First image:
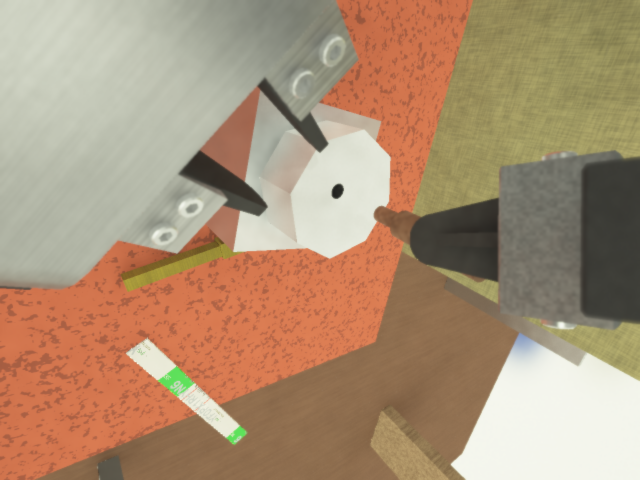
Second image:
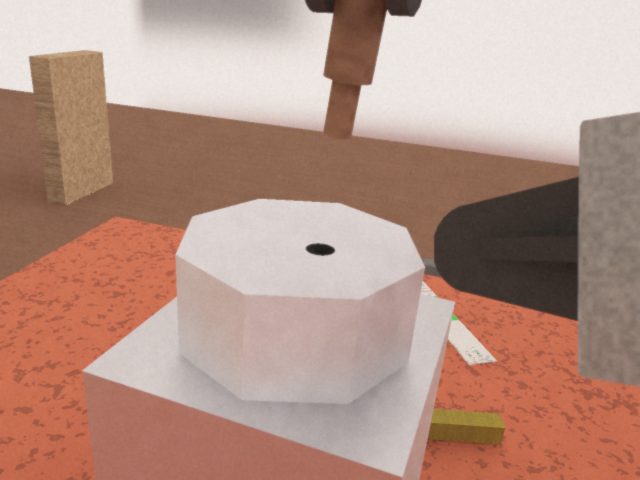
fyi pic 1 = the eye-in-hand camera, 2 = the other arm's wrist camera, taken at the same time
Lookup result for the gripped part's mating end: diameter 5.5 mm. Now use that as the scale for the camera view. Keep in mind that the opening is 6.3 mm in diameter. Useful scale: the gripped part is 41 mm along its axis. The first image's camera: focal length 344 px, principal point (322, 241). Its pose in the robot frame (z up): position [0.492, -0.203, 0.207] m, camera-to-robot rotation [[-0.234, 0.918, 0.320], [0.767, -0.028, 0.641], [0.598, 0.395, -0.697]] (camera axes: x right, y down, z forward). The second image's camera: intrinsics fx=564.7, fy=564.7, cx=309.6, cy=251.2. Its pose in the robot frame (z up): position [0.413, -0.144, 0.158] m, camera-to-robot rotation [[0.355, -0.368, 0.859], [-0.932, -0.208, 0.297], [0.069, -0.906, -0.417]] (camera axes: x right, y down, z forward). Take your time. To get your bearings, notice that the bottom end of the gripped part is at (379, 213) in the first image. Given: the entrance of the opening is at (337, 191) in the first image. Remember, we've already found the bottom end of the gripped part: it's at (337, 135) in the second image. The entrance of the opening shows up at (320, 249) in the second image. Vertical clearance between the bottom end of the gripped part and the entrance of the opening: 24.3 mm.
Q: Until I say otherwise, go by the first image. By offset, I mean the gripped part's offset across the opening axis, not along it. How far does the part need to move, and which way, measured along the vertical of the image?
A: 1 mm toward the top
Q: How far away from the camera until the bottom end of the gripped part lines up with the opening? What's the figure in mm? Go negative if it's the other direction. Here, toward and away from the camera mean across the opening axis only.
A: 1
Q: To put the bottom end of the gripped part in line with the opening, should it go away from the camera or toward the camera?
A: away
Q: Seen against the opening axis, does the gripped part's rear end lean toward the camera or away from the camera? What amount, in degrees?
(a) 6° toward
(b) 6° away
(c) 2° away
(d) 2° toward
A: a
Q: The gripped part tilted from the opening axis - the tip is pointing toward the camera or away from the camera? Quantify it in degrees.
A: 6° away
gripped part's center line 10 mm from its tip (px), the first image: (399, 223)
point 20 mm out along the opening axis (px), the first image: (373, 208)
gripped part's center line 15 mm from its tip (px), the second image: (352, 54)
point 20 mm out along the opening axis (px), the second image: (328, 156)
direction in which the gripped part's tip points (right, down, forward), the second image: [-0.16, 0.88, 0.45]
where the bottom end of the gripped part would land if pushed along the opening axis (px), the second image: (326, 249)
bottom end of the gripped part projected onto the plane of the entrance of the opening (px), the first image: (334, 192)
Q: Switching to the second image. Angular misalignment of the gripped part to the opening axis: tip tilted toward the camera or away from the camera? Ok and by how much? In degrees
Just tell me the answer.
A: 2° away
